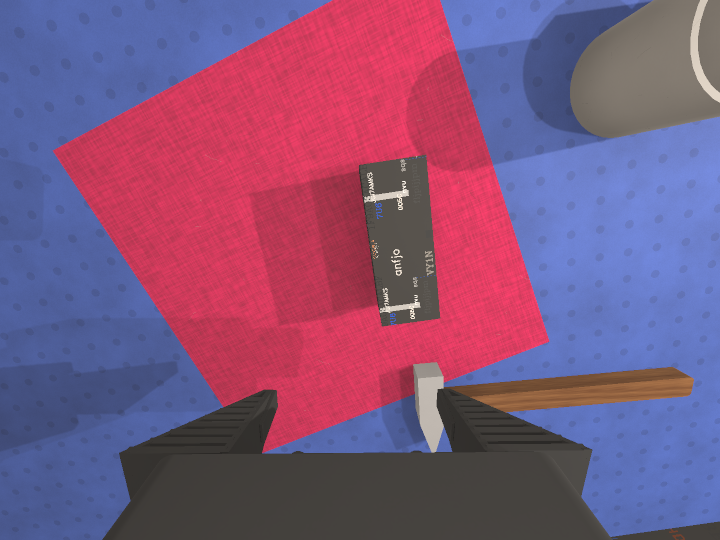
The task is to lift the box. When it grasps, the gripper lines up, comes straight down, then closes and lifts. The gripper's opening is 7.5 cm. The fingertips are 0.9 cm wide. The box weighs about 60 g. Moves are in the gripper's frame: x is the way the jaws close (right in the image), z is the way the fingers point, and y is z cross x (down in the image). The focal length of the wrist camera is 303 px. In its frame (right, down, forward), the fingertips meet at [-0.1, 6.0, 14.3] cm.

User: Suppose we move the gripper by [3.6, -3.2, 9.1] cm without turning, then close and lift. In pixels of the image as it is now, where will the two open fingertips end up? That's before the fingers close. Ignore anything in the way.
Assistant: [354, 278] and [456, 278]

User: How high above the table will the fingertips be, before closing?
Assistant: 3.4 cm

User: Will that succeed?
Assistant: Yes.

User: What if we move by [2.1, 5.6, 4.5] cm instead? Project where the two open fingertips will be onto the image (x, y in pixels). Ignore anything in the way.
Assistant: [331, 425] and [444, 424]

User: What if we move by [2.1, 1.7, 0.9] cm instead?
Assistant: [324, 415] and [470, 414]
